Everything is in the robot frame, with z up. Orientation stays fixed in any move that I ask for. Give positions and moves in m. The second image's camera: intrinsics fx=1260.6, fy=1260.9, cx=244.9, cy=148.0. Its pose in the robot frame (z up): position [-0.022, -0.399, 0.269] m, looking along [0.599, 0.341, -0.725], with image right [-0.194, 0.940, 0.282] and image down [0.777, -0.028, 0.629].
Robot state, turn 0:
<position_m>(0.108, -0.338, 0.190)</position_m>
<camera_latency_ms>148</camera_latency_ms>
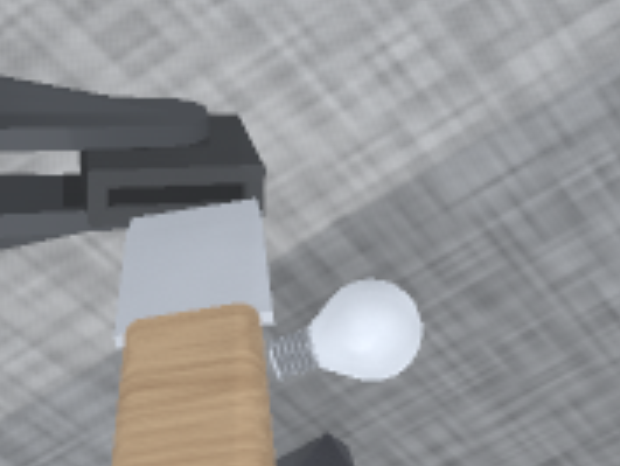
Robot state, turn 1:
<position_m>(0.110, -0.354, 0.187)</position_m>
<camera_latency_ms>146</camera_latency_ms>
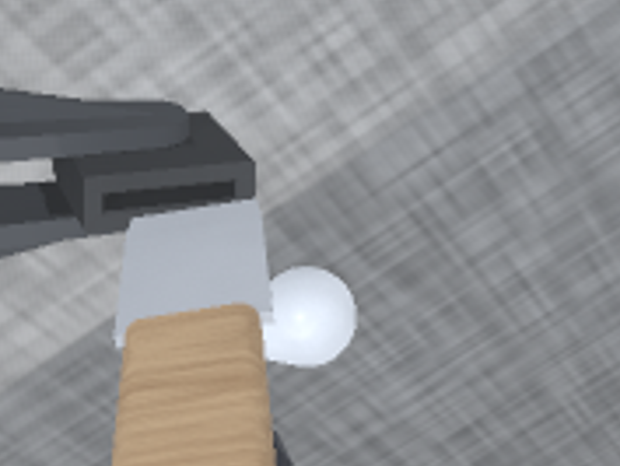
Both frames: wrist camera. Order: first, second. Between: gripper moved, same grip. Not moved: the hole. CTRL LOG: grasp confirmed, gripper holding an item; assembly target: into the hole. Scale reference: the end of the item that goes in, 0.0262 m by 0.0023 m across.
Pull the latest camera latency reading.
146 ms
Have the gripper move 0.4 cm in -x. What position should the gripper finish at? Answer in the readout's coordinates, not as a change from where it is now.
(0.106, -0.354, 0.187)
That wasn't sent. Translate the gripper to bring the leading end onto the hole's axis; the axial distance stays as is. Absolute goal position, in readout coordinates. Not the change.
(0.110, -0.356, 0.187)
